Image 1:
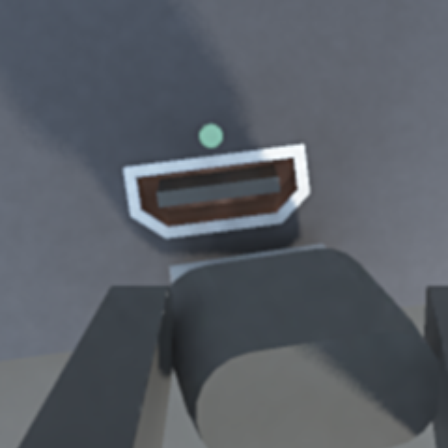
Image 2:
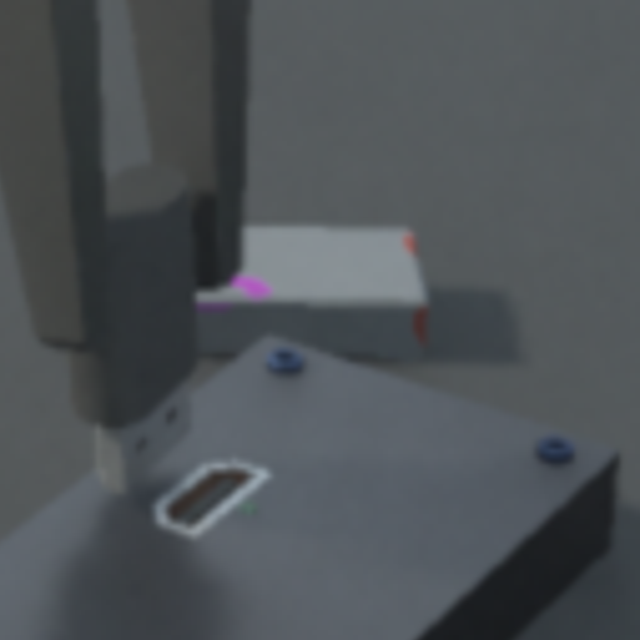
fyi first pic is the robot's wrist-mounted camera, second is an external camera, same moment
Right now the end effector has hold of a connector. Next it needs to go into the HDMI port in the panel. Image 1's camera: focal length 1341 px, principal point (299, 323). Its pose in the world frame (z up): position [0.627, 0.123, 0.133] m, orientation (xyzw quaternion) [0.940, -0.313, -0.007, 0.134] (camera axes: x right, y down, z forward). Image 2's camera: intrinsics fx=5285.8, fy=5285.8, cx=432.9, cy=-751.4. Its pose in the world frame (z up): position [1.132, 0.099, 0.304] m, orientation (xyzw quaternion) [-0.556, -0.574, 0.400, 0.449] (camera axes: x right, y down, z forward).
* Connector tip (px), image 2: (141, 458)
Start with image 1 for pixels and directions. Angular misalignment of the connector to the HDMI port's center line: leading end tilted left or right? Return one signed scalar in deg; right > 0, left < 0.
-7
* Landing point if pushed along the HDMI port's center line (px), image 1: (247, 271)
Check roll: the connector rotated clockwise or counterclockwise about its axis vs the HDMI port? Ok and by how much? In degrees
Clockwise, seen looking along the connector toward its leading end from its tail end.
1 deg clockwise
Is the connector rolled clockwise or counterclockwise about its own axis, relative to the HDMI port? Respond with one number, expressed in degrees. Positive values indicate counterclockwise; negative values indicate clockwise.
-1
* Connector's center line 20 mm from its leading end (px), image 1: (289, 346)
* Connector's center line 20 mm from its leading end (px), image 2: (131, 299)
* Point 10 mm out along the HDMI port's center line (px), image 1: (220, 213)
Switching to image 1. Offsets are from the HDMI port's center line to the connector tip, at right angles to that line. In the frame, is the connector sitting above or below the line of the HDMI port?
Below
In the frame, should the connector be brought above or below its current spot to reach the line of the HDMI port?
Above
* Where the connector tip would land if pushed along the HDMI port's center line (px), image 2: (139, 481)
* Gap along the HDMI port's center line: 2.8 mm
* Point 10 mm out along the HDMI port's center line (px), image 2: (211, 413)
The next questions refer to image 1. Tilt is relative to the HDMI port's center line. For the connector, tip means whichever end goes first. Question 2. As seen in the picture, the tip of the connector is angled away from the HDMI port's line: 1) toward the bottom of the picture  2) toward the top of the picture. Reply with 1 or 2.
2
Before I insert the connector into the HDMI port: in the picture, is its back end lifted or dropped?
Dropped
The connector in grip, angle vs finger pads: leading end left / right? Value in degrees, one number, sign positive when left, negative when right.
11
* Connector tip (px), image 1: (248, 277)
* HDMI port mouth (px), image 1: (218, 193)
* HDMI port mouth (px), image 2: (206, 495)
